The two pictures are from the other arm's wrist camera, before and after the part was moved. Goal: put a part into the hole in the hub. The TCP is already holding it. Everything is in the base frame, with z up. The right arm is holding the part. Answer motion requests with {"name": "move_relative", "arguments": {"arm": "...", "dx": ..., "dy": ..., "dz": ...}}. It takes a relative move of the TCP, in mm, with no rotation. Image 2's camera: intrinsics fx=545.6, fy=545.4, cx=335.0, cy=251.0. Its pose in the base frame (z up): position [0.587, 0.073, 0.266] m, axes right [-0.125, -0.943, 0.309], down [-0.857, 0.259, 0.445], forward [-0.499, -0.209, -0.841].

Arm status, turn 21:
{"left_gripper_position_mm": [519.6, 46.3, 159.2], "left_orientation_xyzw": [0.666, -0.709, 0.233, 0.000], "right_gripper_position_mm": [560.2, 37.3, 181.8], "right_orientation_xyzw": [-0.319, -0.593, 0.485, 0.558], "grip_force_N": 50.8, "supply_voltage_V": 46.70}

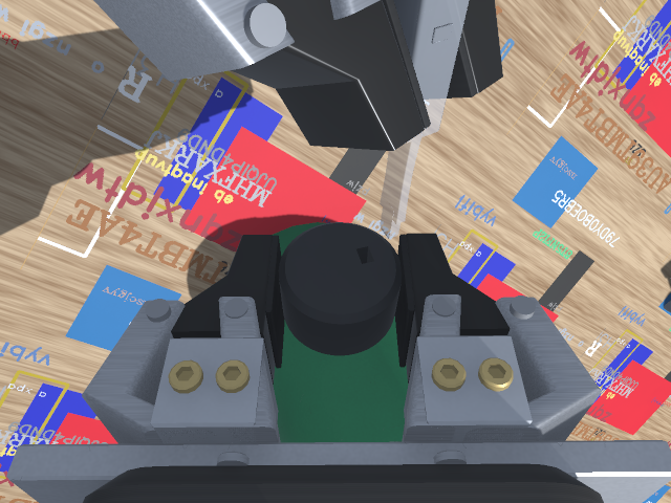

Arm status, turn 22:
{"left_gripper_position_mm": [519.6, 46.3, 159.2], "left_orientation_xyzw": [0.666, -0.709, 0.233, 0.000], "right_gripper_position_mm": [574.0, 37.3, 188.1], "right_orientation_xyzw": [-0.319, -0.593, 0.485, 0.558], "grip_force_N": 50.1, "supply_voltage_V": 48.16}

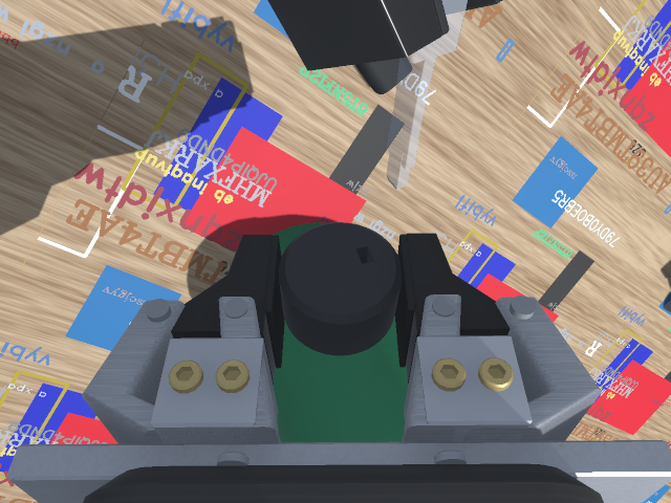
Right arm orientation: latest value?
[-0.319, -0.593, 0.485, 0.558]
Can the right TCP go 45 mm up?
{"name": "move_relative", "arguments": {"arm": "right", "dx": 0.0, "dy": 0.0, "dz": 45.0}}
